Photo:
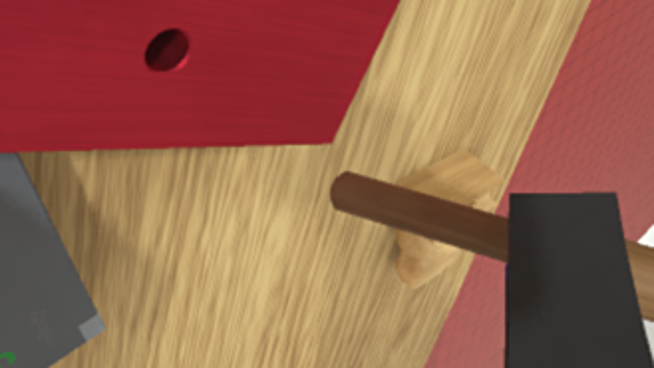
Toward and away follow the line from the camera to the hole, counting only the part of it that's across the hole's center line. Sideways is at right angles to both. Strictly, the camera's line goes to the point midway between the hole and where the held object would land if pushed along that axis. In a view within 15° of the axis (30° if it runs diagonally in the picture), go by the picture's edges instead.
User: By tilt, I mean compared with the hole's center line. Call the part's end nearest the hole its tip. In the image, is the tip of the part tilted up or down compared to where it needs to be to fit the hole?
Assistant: down
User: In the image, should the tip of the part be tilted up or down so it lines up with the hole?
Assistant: up
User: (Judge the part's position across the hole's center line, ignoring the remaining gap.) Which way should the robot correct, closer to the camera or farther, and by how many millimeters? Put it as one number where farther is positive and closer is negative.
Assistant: -1.3 mm
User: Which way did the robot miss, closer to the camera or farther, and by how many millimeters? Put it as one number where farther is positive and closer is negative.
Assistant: +1.3 mm
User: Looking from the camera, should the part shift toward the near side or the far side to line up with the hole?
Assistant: Near side
